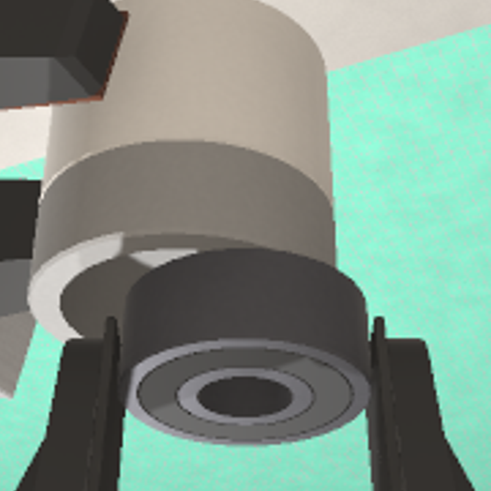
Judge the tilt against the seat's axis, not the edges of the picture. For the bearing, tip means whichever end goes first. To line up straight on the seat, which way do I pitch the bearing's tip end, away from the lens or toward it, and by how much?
Toward the lens, 2.5°
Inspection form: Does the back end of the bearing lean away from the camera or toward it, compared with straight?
The back end leans 2.5° toward the camera.
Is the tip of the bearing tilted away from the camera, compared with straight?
Yes
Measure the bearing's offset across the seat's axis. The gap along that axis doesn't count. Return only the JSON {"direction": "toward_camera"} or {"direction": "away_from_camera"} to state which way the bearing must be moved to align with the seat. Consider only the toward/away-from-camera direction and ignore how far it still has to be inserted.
{"direction": "away_from_camera"}
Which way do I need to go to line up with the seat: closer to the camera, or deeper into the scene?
Deeper into the scene.
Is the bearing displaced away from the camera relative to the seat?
No
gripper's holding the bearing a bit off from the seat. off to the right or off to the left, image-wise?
to the right
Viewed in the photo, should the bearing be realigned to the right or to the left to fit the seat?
Left
